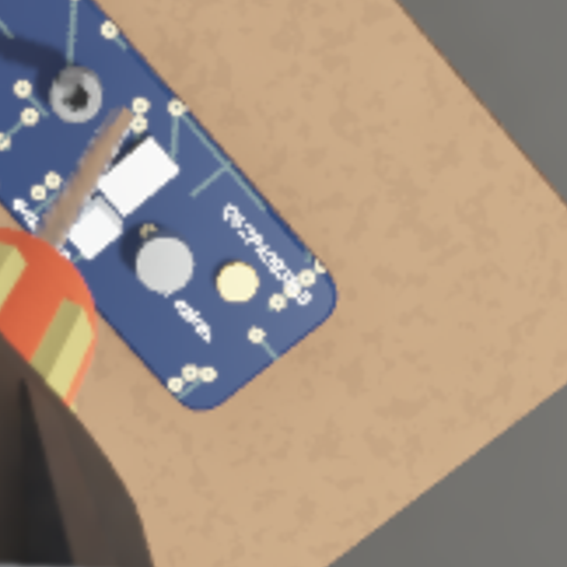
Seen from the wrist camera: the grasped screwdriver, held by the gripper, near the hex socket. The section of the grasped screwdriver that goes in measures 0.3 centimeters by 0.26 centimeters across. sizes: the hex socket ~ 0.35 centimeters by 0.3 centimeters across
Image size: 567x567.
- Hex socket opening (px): [75, 98]
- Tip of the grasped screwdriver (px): [120, 118]
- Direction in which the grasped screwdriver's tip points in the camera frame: [0.19, -0.34, 0.92]
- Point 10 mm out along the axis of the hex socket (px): [72, 114]

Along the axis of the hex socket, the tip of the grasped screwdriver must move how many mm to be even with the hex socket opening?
Unclear when looking along the axis: roughly 0 to 21 mm. A look from the side would help.
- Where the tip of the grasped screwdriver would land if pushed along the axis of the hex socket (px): [122, 99]
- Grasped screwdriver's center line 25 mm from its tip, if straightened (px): [116, 165]
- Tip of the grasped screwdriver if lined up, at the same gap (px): [71, 116]

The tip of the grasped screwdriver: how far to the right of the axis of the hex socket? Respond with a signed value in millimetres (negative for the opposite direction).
5.4

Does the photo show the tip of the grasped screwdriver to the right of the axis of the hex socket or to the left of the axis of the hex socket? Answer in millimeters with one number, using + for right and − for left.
5.4

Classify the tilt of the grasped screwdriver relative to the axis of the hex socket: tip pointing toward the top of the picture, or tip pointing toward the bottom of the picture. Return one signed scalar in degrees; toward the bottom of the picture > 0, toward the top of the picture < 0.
-2.0

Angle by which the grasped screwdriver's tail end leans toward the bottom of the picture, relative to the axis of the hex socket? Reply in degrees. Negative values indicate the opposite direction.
2.0

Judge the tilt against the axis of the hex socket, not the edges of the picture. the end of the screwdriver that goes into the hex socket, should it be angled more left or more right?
left

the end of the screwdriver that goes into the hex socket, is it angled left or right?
right

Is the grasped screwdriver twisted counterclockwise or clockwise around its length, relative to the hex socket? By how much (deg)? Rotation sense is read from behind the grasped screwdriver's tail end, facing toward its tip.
Hard to tell from this view: somewhere between 28.0 degrees clockwise and 4.0 degrees counterclockwise. I'd look again from closer, or from another side.
